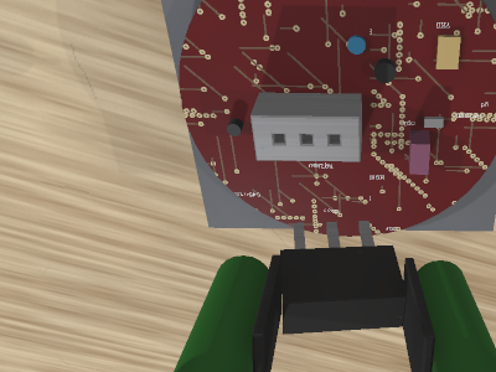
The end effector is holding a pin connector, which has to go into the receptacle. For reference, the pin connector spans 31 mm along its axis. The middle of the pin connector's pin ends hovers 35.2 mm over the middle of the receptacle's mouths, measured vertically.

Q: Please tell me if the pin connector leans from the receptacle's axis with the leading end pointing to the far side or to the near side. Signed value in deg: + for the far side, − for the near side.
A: 4
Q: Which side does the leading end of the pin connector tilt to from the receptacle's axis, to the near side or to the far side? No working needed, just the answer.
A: Far side
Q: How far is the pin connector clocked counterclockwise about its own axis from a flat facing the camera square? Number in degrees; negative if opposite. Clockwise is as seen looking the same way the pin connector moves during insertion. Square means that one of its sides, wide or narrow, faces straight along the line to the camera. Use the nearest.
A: -8
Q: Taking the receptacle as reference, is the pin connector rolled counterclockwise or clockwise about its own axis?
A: Clockwise
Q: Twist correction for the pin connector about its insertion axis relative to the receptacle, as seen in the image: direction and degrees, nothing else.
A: counterclockwise 4°
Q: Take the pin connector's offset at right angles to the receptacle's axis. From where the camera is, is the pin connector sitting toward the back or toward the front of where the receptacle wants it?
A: back
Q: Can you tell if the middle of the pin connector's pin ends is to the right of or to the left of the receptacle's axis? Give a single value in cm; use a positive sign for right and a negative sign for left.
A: 1.02
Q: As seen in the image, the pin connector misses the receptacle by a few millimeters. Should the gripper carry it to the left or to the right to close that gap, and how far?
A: To the left, 10.2 mm
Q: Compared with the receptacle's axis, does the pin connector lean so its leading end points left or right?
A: Left
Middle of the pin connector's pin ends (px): x=331, y=225
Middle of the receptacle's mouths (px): x=306, y=139
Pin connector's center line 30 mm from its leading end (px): x=344, y=311
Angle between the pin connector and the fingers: 15°
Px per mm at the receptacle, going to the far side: 3.0
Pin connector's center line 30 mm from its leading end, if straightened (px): x=320, y=316
